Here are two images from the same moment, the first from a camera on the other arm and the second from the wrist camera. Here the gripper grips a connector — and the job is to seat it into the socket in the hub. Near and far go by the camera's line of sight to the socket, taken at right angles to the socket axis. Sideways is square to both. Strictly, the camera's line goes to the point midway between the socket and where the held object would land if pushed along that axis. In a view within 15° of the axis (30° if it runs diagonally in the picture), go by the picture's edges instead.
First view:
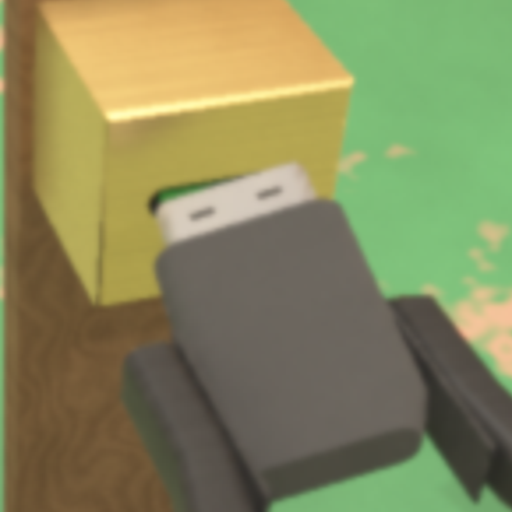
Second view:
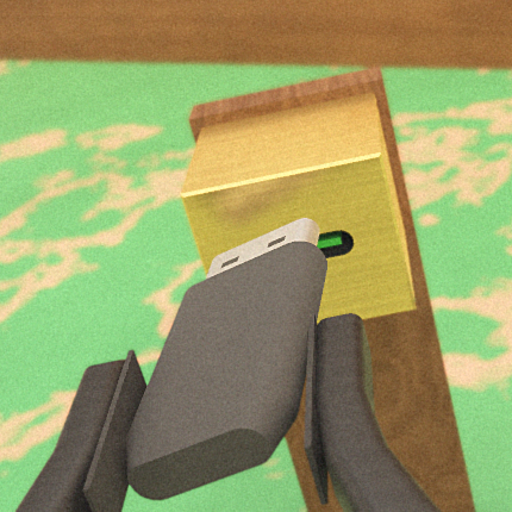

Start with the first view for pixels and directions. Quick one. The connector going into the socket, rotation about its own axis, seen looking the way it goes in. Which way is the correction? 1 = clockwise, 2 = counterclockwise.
1
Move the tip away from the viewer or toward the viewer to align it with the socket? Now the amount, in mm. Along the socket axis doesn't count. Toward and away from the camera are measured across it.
away, 8 mm
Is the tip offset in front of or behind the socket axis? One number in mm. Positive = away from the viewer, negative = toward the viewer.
-8
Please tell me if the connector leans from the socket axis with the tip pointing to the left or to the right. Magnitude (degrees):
right, 9°
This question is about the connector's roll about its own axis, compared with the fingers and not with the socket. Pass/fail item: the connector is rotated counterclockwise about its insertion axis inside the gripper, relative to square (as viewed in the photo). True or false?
True
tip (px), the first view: (230, 194)
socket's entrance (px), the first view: (217, 193)
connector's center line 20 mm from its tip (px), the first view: (271, 301)
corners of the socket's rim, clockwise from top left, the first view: (149, 189), (288, 167), (283, 197), (147, 220)
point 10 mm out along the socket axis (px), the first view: (246, 236)
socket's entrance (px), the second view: (296, 251)
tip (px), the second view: (265, 246)
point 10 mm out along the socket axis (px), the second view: (294, 281)
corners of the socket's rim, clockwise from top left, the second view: (236, 250), (349, 227), (355, 252), (243, 275)
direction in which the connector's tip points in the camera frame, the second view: [0.07, -0.48, 0.87]
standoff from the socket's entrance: 10 mm
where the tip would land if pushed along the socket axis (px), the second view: (269, 218)
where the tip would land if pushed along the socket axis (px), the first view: (201, 151)
